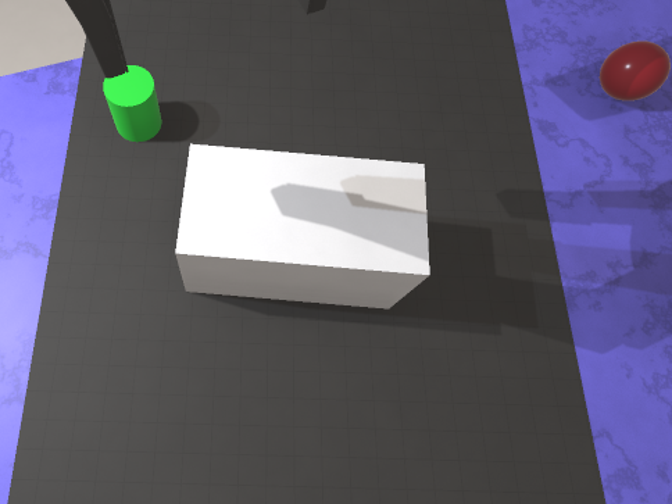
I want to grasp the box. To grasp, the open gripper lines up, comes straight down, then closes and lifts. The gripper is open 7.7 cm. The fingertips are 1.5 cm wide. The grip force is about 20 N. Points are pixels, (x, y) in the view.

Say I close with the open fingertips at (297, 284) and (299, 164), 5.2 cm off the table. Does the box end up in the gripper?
Yes.
